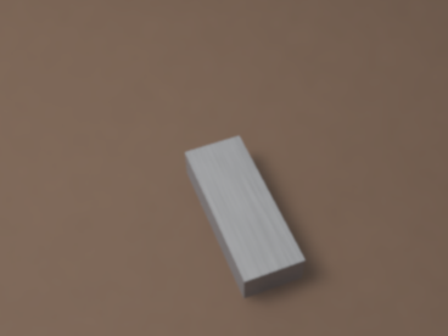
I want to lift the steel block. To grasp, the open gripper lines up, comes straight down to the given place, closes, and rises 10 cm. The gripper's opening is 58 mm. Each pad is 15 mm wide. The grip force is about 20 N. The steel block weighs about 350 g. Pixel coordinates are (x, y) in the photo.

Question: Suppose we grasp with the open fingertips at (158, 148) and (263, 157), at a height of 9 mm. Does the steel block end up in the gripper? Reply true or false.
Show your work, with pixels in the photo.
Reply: Way in: clear.
The fingers overlap it by 9 mm from their tips.
They meet a corner or a slope.
That's too steep for friction to hold.
Answer: false
